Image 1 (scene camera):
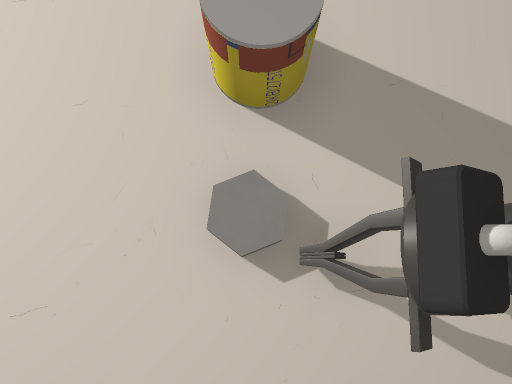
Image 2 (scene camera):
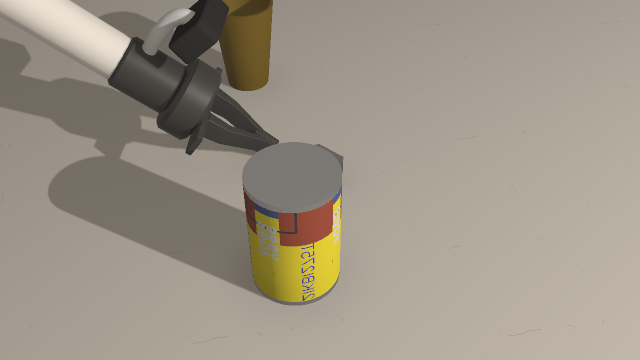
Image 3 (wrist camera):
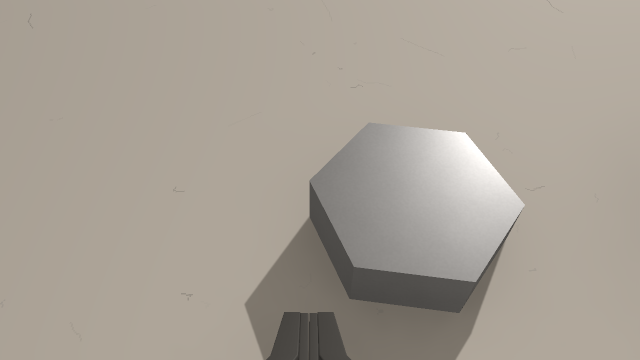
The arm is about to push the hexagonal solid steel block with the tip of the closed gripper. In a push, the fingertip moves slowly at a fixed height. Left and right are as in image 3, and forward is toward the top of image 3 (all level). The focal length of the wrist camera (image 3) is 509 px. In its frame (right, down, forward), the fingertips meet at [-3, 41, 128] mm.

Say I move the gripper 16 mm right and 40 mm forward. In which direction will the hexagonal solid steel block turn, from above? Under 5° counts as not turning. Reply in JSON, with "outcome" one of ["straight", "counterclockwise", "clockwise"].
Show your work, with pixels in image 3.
The push goes from [308, 341] to [363, 213].
In image 3, it goes mostly up.
The center of mass is at [410, 211].
The push's line passes left of the center of mass.
Pushing up, left of the center of mass, turns it clockwise.
Answer: {"outcome": "clockwise"}

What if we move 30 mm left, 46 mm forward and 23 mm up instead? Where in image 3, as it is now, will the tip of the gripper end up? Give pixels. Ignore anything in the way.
[201, 142]
